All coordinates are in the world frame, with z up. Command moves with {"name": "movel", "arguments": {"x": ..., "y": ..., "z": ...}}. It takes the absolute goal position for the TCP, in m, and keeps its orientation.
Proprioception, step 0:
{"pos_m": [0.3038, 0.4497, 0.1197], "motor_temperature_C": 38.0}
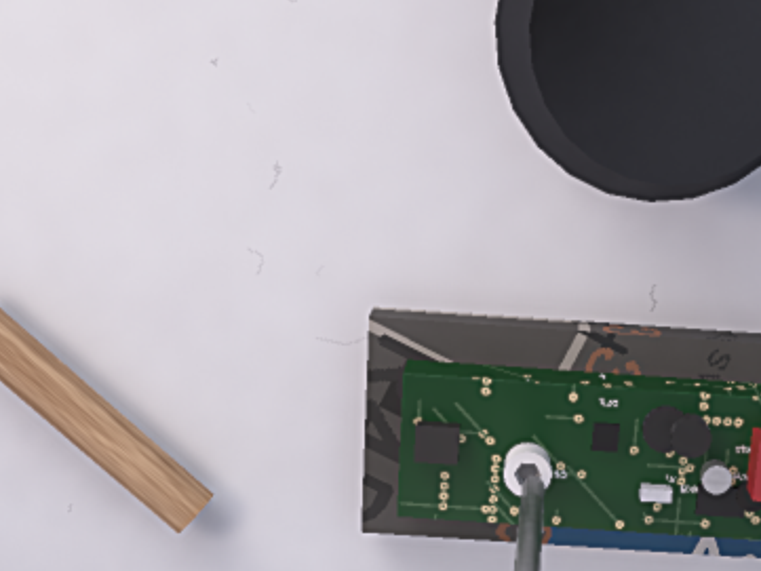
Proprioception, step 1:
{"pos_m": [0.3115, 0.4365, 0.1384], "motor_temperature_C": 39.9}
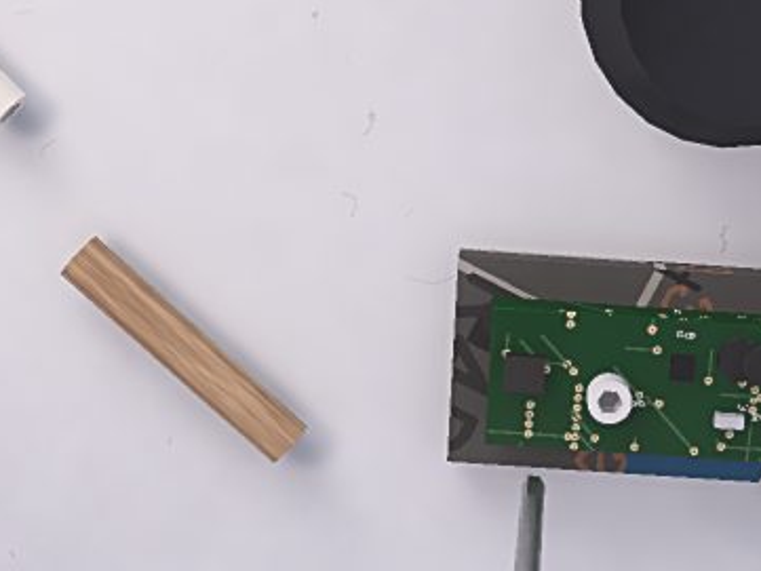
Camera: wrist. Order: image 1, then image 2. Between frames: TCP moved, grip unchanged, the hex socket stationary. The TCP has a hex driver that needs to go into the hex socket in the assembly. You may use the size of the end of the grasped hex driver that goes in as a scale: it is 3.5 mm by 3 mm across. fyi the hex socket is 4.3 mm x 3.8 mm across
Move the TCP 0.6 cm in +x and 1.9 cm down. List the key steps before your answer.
Now at [0.3115, 0.4365, 0.1384]
Move by [0.0060, 0.0000, -0.0190]
x: 0.3115 + 0.0060 = 0.3175
y: 0.4365 + 0.0000 = 0.4365
z: 0.1384 - 0.0190 = 0.1194
=> {"name": "movel", "arguments": {"x": 0.3175, "y": 0.4365, "z": 0.1194}}
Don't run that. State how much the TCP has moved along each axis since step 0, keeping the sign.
[0.0077, -0.0132, 0.0187]
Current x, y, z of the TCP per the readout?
[0.3115, 0.4365, 0.1384]
